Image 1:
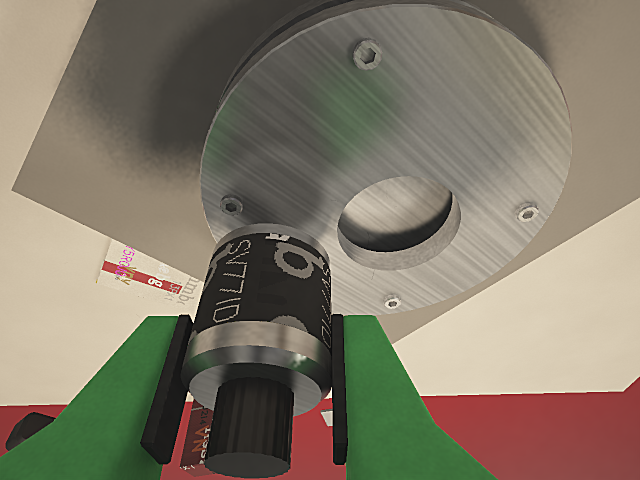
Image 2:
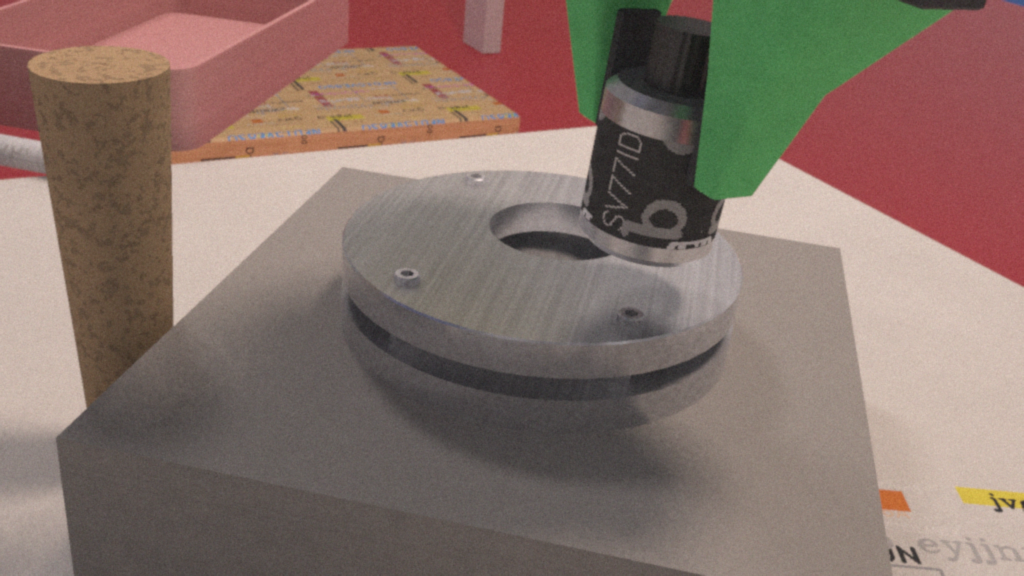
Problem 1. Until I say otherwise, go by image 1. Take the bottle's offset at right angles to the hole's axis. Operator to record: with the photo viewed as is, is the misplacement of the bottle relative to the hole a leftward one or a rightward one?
Leftward

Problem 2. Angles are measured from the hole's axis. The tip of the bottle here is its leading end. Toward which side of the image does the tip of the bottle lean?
Right

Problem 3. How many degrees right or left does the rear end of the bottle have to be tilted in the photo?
3° right.

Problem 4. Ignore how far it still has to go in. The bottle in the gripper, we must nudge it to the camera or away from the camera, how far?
Away from the camera, 5 mm.

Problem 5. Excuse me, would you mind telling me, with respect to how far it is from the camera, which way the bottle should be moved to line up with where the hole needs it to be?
Farther from the camera

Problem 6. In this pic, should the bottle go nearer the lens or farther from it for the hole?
Farther

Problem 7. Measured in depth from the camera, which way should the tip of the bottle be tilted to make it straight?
Away from the camera

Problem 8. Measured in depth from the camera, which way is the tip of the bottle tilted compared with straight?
Toward the camera

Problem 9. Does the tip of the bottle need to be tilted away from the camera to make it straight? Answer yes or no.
yes
